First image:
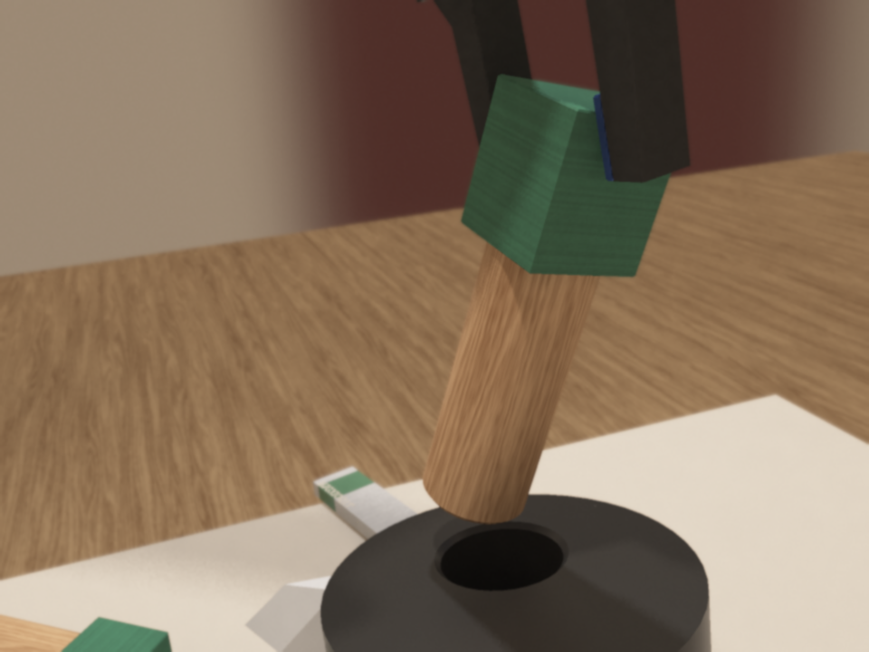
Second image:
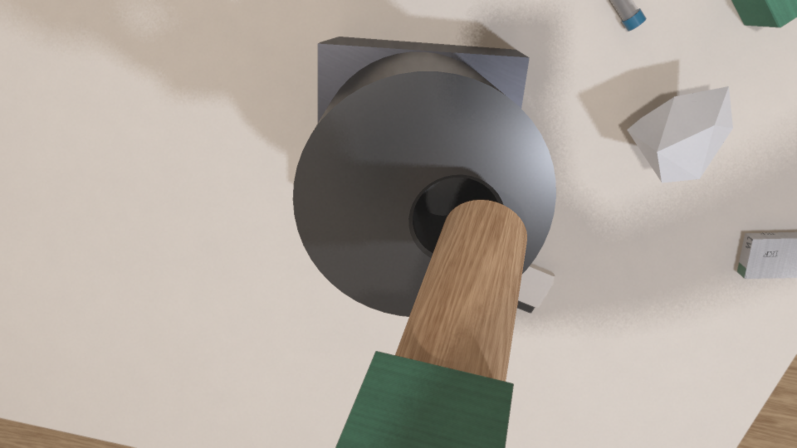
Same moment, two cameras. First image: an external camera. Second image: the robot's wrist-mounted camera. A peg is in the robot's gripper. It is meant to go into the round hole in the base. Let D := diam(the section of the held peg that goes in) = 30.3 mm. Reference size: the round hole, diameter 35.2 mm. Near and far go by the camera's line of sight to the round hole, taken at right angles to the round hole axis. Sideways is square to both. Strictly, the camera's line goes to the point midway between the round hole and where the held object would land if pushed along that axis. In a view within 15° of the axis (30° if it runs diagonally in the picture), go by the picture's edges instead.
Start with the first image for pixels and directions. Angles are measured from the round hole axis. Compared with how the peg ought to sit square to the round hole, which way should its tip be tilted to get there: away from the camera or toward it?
Toward it

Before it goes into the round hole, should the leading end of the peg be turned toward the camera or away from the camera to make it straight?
toward

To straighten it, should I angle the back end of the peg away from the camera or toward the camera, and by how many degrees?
Away from the camera, 8 degrees

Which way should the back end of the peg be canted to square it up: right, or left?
It should be canted left.

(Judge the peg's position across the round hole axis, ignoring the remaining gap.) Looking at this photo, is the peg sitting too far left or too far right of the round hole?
It's sitting too far left.

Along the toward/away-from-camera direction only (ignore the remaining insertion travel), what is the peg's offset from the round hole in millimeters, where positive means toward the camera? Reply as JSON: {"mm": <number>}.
{"mm": -6.0}

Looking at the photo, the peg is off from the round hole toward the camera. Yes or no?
No

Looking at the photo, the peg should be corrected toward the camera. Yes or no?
Yes
